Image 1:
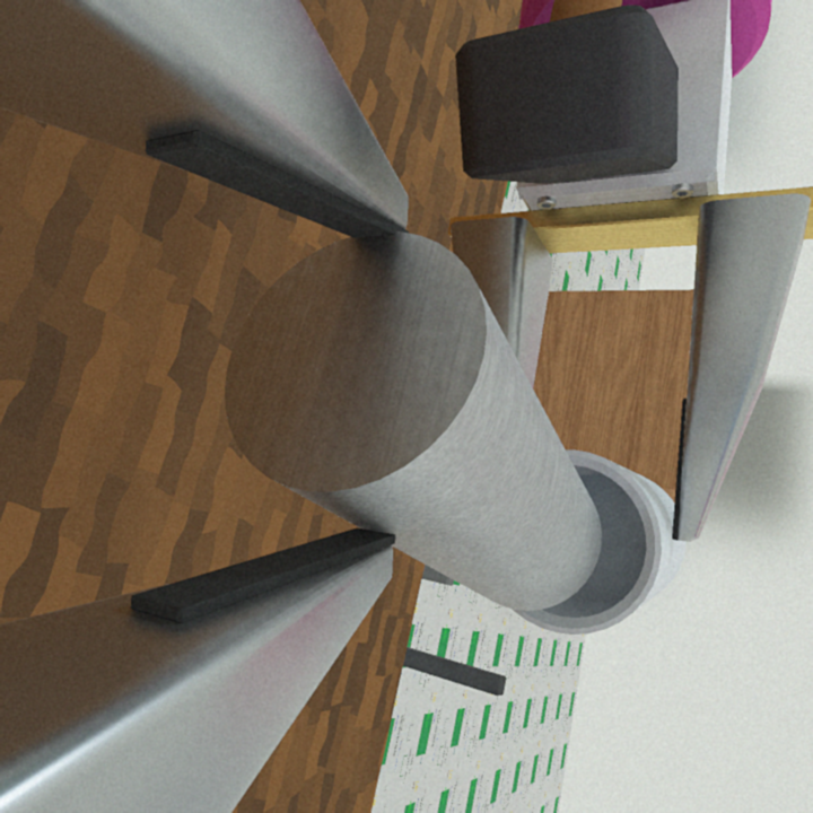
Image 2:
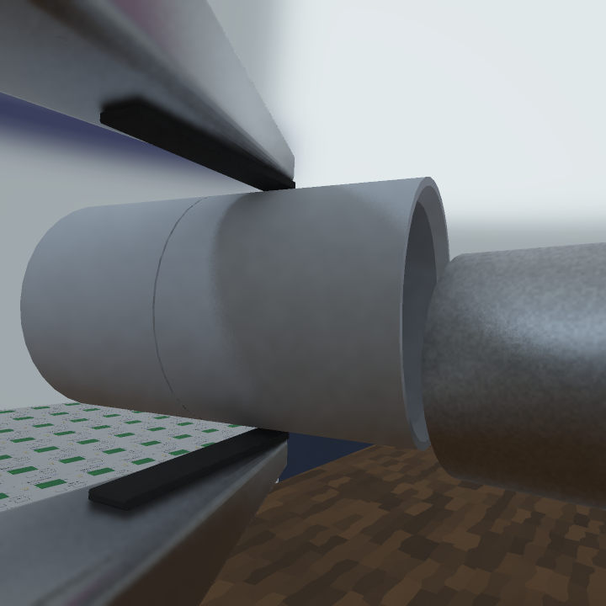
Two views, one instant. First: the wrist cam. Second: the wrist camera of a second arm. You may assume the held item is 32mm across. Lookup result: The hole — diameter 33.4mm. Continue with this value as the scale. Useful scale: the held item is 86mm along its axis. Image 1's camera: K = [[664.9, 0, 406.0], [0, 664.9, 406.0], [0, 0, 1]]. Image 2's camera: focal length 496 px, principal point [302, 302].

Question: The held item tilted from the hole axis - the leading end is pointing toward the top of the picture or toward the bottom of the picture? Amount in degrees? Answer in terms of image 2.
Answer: Down, 1°

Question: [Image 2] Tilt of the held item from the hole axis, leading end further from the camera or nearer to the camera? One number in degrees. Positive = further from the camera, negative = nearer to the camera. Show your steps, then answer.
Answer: If it were straight, the held item would be seen about 84° from end-on
It's seen about 70° from end-on
Its back end leans 84 - 70 = 14° nearer to the camera, so its leading end points further from the camera
Answer: 14

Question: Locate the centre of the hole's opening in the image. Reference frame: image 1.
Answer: [565, 539]

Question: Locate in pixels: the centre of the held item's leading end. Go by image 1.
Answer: [526, 534]

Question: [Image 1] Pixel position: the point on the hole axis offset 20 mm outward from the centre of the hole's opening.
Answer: [540, 541]

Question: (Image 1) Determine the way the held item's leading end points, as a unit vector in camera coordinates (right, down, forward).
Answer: [0.38, 0.40, 0.84]

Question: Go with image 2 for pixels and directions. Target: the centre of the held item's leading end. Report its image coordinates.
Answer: [470, 364]

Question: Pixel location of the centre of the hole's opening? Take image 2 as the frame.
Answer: [431, 313]

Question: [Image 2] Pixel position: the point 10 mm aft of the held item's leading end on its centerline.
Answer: [545, 369]

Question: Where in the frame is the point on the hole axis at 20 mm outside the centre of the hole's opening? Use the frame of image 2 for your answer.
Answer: [584, 317]

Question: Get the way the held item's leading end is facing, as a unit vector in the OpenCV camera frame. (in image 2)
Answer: [-0.78, 0.02, 0.63]

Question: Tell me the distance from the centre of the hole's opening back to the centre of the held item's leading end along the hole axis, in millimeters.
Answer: 5.7 mm

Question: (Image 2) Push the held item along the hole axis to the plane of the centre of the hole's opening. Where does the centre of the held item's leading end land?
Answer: [430, 361]

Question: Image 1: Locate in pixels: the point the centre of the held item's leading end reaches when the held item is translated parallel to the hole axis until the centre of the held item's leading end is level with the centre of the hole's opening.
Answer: [533, 534]
